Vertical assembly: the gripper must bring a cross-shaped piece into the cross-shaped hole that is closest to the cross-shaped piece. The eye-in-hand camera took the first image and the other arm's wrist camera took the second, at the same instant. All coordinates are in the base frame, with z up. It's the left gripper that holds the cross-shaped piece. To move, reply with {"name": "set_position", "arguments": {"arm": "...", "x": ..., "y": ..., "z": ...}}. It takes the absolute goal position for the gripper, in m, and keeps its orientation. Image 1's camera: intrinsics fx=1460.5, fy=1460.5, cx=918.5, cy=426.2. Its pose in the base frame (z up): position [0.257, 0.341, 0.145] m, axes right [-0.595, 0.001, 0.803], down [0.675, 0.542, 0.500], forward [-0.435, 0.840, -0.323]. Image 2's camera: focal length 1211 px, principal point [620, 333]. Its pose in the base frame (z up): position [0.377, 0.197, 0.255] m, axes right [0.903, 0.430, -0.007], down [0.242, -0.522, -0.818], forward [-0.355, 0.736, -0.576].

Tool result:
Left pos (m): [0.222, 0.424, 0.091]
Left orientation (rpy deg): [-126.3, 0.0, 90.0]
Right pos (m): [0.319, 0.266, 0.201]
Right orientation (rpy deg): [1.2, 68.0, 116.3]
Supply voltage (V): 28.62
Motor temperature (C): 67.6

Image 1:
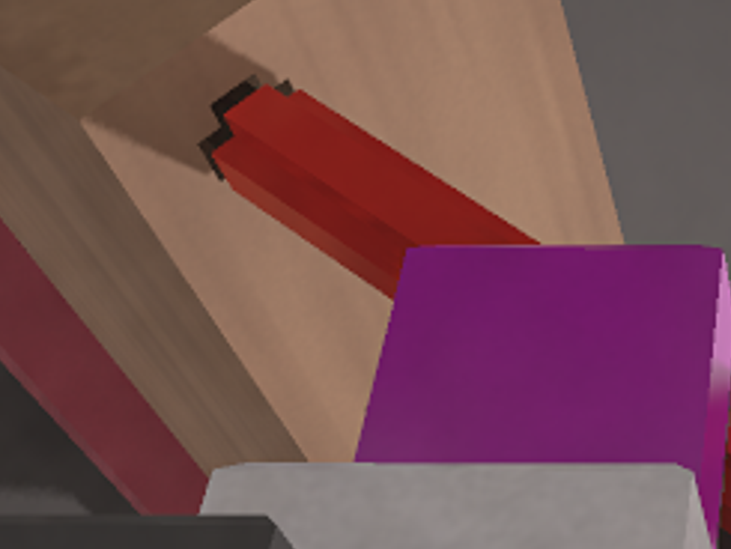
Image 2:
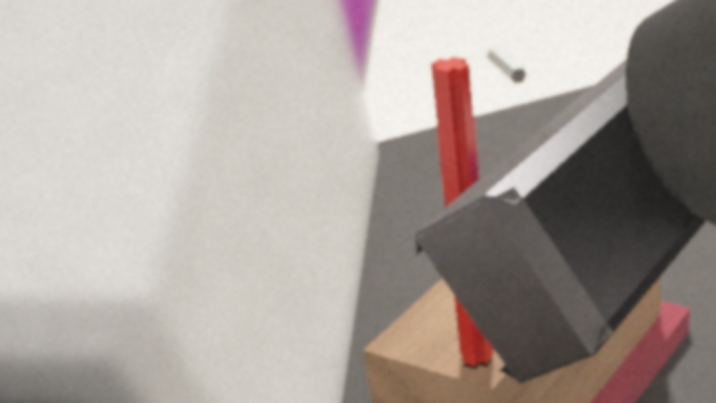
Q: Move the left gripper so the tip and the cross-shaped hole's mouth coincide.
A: {"name": "set_position", "arguments": {"arm": "left", "x": 0.222, "y": 0.424, "z": 0.090}}

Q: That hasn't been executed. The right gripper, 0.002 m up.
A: {"name": "set_position", "arguments": {"arm": "right", "x": 0.319, "y": 0.266, "z": 0.203}}
